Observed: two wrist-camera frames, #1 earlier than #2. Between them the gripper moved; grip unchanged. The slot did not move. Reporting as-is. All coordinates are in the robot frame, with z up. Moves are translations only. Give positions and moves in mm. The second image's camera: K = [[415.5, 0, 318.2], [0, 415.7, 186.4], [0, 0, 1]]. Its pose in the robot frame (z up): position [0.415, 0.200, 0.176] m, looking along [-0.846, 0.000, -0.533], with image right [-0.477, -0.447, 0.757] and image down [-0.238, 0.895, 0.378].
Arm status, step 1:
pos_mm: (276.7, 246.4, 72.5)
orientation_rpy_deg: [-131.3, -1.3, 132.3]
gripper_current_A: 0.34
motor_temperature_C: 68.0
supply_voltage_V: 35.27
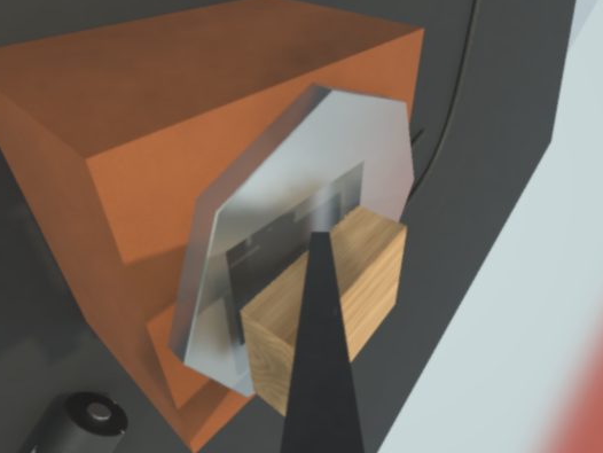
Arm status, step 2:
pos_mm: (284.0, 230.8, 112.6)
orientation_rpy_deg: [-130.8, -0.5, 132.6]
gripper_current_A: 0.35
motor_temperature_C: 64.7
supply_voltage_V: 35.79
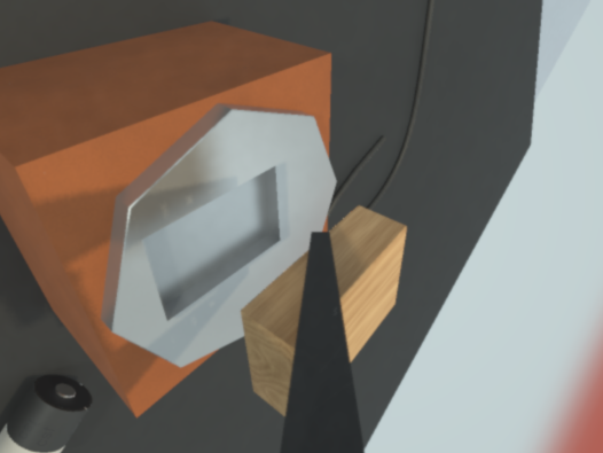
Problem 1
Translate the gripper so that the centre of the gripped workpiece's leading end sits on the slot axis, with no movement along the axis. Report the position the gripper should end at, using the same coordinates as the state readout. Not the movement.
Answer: (282.3, 233.3, 112.6)
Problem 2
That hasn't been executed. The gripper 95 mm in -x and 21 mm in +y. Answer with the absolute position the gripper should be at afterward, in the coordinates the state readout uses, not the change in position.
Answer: (189.0, 251.8, 112.6)
